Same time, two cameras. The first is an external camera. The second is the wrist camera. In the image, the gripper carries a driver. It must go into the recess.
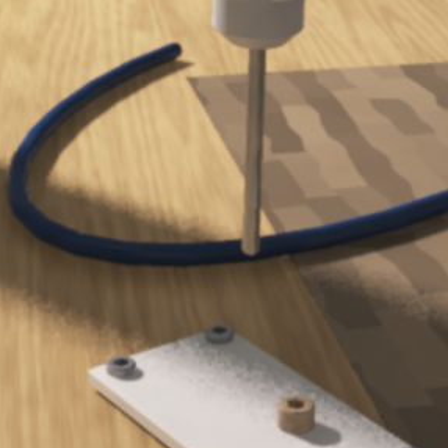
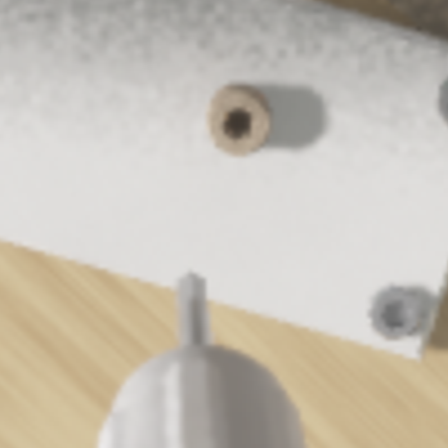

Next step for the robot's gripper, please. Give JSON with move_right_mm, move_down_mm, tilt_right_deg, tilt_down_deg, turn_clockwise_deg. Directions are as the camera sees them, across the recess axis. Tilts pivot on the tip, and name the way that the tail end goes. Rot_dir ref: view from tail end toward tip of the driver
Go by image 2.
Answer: {"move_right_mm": 5.2, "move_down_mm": -9.3, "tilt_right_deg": -2, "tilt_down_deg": -1, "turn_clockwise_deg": 16}
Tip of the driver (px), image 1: (250, 251)
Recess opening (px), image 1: (296, 403)
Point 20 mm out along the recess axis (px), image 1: (298, 317)
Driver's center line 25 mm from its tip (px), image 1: (254, 133)
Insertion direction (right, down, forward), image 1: [0.00, 0.93, 0.36]
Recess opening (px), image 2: (239, 124)
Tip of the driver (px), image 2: (191, 286)
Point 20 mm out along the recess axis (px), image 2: (239, 162)
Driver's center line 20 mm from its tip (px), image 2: (195, 343)
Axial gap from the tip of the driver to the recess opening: 36.5 mm
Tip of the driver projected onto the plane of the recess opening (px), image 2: (195, 203)
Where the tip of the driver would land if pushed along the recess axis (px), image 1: (249, 413)

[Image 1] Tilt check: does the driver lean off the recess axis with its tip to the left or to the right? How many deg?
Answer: 1.4° left

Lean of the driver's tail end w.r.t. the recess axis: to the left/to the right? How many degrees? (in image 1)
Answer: 1.4° right
